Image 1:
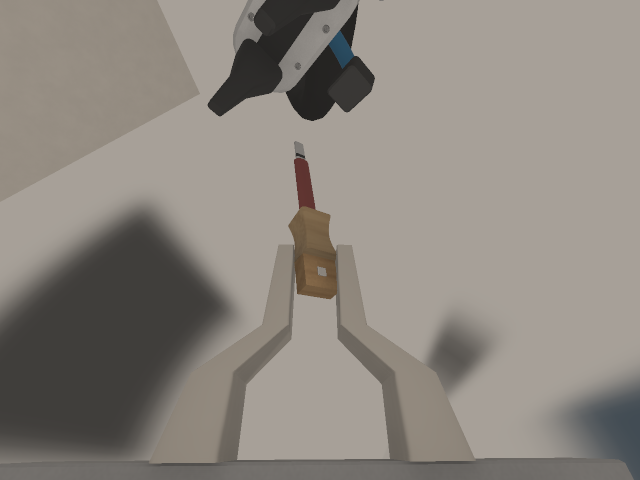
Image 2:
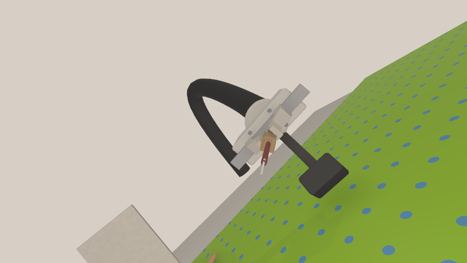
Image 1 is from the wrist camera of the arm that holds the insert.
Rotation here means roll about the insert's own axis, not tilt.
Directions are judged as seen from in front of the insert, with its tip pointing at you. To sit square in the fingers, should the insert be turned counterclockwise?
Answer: no
